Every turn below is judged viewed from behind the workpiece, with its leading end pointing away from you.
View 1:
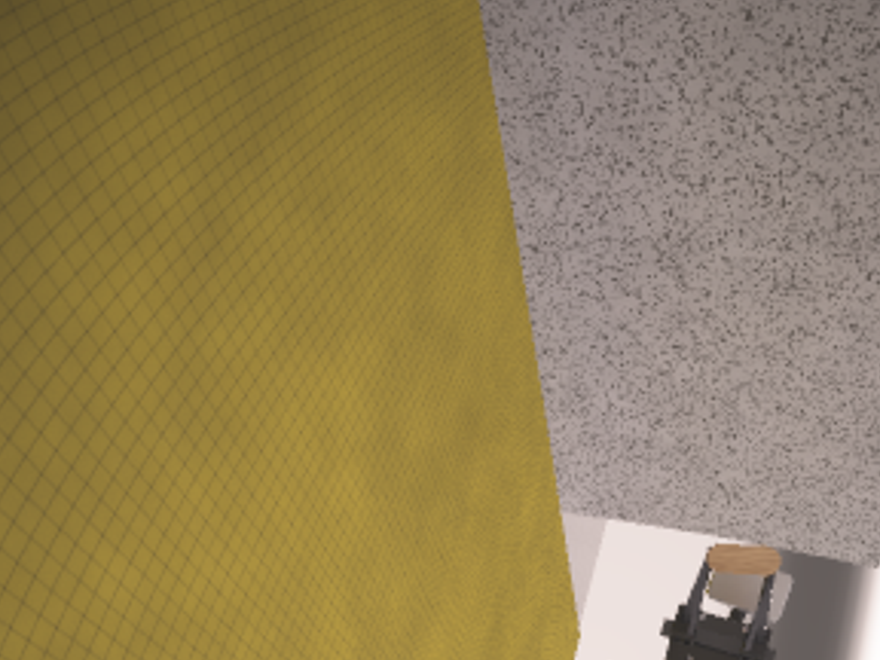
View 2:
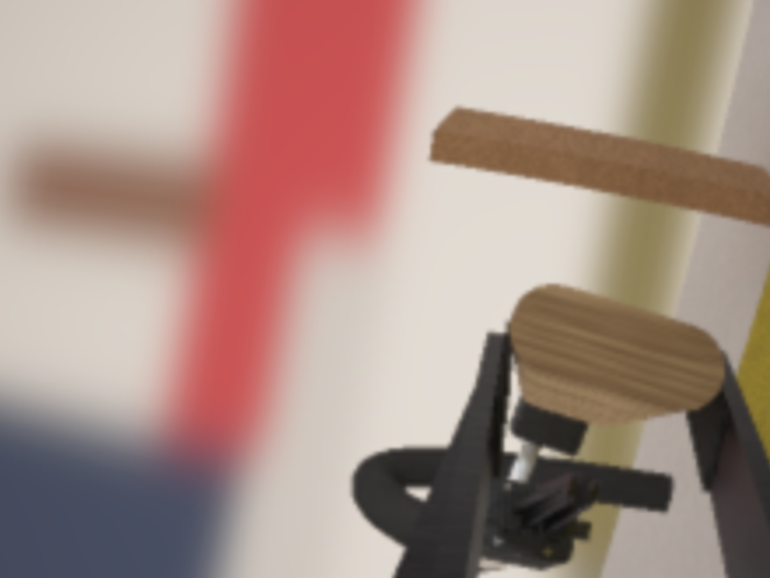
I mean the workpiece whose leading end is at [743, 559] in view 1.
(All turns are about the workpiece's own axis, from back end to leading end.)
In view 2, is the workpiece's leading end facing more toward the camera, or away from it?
away

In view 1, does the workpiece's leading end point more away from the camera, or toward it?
toward

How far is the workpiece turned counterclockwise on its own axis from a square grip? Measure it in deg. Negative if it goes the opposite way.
-13
